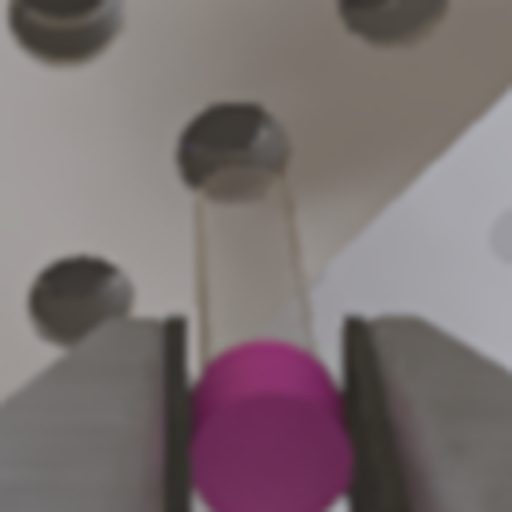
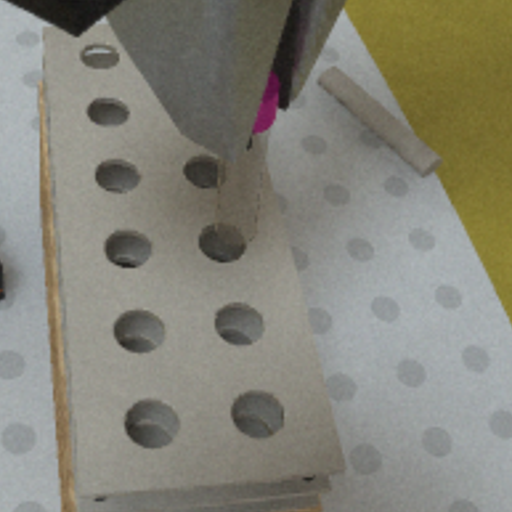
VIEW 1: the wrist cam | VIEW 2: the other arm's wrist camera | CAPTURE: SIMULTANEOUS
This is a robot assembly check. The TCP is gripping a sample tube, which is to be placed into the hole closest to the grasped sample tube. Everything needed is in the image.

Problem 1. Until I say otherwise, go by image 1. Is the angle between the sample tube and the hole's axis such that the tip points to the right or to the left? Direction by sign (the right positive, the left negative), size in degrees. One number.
4
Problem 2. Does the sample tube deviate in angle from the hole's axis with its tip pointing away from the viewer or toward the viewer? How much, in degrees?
5° away
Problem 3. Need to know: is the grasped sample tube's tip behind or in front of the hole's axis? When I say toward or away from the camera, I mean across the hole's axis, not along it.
behind
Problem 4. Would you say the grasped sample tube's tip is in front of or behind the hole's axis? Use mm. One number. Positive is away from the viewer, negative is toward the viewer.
2.9
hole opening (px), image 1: (232, 154)
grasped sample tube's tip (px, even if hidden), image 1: (242, 207)
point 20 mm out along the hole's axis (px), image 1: (255, 230)
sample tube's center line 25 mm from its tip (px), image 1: (253, 302)
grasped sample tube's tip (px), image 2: (235, 229)
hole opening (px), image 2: (222, 242)
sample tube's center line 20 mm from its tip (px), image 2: (240, 184)
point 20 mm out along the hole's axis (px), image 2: (233, 197)
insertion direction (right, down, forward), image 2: [-0.01, 0.67, 0.74]
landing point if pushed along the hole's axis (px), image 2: (231, 247)
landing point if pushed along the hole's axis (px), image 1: (234, 176)
